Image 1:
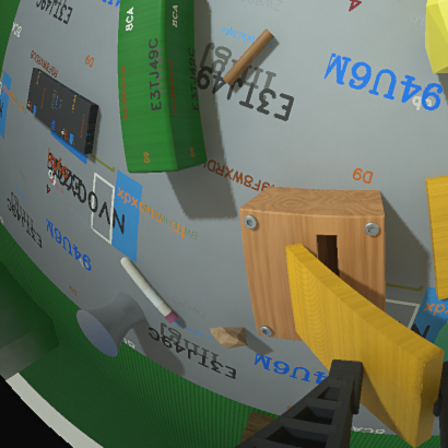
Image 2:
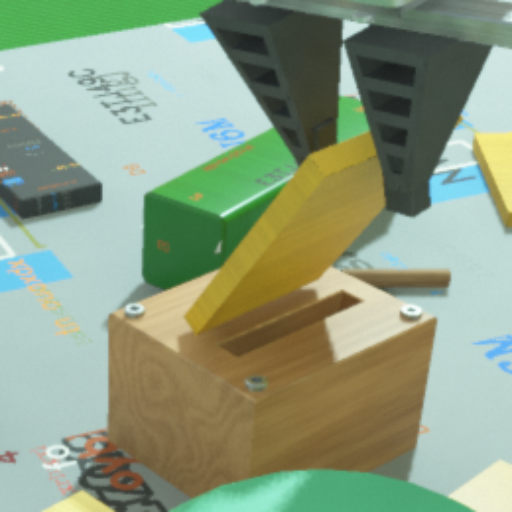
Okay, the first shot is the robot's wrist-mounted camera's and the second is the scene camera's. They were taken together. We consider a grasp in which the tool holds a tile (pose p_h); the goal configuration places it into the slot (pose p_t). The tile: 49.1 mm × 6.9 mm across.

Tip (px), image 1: (297, 290)
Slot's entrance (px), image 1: (329, 284)
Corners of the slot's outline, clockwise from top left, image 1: (316, 235), (336, 236), (342, 326), (324, 325)
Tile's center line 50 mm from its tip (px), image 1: (362, 357)
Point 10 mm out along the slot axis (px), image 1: (327, 296)
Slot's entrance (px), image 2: (291, 322)
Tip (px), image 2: (251, 298)
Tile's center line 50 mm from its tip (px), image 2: (331, 204)
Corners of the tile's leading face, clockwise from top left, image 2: (183, 317), (305, 262), (318, 280), (195, 335)
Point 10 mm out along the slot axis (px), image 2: (294, 292)
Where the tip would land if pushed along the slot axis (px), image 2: (251, 306)
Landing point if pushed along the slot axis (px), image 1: (298, 287)
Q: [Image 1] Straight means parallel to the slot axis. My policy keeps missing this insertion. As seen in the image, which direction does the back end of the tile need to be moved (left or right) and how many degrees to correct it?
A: Left, 34 degrees
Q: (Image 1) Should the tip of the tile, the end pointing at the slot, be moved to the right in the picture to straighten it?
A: Yes
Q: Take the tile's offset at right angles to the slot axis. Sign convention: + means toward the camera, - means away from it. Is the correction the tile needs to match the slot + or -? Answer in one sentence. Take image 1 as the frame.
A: The correction is +.
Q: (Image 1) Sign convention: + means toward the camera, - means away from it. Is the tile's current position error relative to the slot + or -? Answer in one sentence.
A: The error is -.
